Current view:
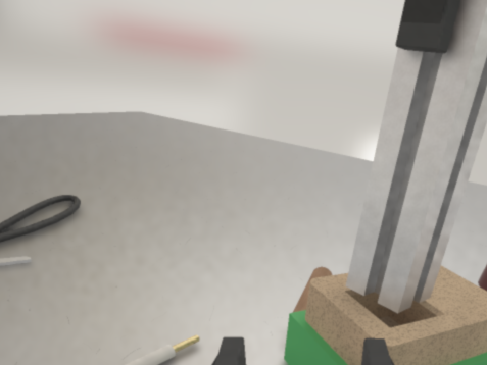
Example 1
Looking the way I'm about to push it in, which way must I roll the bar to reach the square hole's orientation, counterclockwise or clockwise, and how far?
Clockwise, 16°.

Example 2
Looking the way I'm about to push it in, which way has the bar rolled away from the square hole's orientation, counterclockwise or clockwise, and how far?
Counterclockwise, 16°.

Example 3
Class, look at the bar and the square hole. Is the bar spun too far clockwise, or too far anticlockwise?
anticlockwise

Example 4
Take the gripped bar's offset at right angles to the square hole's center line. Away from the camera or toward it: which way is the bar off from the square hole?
away

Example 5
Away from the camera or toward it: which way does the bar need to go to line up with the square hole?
toward

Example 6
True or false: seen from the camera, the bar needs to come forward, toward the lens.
True

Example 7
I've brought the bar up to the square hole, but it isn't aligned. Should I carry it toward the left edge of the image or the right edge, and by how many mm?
The right edge, 3.8 mm

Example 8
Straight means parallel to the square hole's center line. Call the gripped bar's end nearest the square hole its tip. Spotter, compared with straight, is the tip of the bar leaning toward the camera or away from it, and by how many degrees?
Toward the camera, 3°
